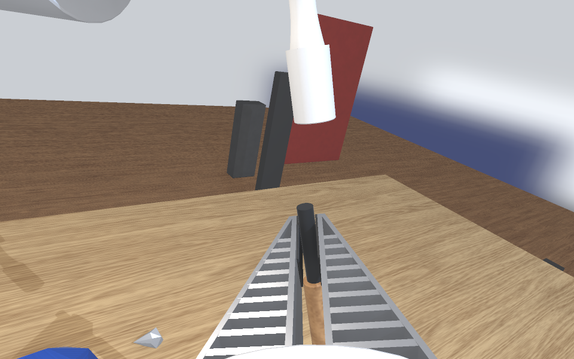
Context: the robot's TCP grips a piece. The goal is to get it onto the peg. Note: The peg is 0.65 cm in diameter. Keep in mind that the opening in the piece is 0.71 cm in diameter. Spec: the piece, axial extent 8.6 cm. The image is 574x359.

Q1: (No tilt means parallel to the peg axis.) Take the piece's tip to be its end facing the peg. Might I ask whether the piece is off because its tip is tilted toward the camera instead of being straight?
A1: Yes

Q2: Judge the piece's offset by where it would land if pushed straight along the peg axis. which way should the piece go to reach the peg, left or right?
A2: left

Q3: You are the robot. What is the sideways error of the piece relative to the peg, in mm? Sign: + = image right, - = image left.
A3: +7.5 mm

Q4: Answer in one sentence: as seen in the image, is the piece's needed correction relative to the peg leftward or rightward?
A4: Its needed correction is leftward.
